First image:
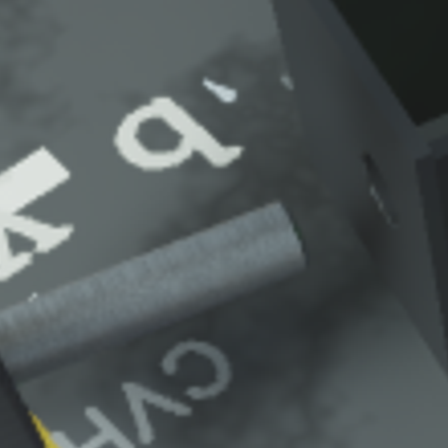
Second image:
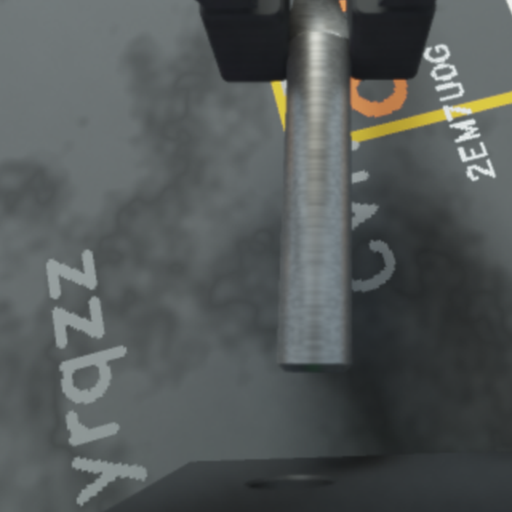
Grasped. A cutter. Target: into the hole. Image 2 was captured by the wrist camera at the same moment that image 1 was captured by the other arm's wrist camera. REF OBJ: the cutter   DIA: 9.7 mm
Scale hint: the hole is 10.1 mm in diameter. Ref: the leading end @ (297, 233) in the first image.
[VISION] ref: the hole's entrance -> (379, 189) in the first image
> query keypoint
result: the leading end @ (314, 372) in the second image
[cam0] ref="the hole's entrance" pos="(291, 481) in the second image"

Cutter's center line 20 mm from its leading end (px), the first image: (161, 287)
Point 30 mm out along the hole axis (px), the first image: (176, 276)
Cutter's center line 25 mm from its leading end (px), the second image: (317, 184)
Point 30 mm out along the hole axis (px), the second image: (290, 225)
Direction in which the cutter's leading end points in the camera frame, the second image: [0.00, 0.95, -0.33]
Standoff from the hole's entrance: 11.9 mm
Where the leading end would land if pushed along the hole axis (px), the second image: (316, 475)
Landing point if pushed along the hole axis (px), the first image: (375, 200)
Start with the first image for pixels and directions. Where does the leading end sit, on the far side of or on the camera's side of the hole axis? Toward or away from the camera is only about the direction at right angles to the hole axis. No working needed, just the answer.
Far side
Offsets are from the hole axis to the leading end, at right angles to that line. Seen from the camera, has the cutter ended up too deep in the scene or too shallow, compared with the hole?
Too deep
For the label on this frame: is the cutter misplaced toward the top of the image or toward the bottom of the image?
Bottom
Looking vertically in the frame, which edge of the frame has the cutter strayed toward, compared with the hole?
The bottom edge
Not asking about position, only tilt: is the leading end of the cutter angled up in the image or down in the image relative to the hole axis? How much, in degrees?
1° down
